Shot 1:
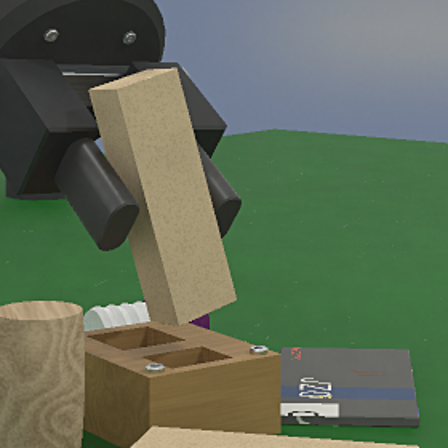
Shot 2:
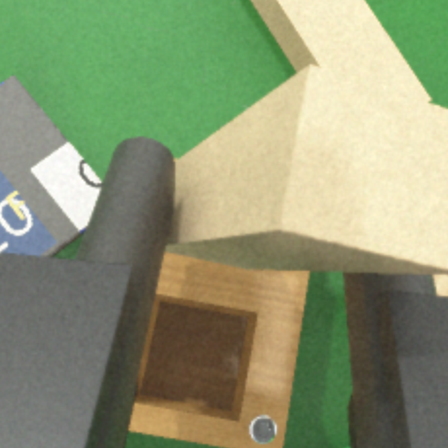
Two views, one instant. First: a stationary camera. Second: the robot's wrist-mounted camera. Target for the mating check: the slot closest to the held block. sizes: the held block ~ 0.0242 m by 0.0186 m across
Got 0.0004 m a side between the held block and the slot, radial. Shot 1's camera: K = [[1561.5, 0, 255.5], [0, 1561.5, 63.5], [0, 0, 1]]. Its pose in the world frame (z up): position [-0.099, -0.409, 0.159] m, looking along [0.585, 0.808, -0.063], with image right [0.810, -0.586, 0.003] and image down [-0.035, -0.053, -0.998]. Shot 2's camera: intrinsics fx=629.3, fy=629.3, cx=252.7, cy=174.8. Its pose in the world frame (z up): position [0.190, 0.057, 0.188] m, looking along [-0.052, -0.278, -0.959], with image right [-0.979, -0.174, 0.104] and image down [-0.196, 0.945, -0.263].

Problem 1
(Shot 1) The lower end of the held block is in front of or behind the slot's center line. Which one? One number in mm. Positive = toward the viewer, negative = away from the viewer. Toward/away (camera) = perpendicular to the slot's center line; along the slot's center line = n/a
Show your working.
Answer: Tip at (193, 310), slot at (187, 357)
Gap along the axis ≈ 15.0 mm
Pushed straight in, it lands at (193, 353)
Its miss has a component of 3.3 px away from the viewer
Scale that way ≈ 0.74 px/mm
Offset = 3.3 / 0.74 = 4.5 mm
Answer: -4.5
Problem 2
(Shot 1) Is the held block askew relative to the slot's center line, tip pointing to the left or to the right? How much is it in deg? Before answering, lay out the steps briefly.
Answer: Tip at (193, 310)
50 mm back along its center line: (156, 170)
If it were straight, that would be at (193, 163)
The difference has a component of 36.9 px to the left
At about 2.98 px/mm, that's 36.9 / 2.98 = 12.4 mm
Its tail end leans asin(12.4 / 50) = 14° that way, so its tip points to the right
Answer: 14° right
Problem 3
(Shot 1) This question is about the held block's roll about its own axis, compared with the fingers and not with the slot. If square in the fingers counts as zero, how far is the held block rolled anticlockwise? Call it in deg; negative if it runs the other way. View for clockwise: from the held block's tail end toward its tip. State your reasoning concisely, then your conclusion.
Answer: Across its tip, its midline runs from (164, 323) to (221, 297)
Square in the fingers, that would run from (166, 323) to (219, 297)
So it's rolled about 6° clockwise
Answer: -6
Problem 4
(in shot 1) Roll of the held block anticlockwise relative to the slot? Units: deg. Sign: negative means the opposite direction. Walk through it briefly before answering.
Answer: Across its tip, its midline runs from (164, 323) to (221, 297)
Matched to the slot, that would run from (164, 323) to (221, 297)
So it's rolled about 0°
Answer: 0
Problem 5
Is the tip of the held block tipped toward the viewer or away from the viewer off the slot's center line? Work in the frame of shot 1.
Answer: Away
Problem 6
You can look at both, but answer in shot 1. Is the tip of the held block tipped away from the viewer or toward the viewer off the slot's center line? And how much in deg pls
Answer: 4° away
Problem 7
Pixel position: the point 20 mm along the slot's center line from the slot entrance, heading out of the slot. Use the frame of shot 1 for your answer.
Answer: (187, 298)
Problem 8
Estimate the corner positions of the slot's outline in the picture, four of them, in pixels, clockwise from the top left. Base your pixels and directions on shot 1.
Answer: (140, 356), (201, 346), (233, 357), (171, 368)
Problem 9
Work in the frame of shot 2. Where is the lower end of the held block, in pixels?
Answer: (206, 219)
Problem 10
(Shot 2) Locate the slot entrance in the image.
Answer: (222, 224)
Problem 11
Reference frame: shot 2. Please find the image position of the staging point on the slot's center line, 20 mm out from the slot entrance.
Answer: (227, 208)
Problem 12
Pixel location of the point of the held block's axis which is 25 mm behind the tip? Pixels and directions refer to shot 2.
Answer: (238, 211)
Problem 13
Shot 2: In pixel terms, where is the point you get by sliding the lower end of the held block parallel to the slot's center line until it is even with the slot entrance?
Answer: (204, 231)
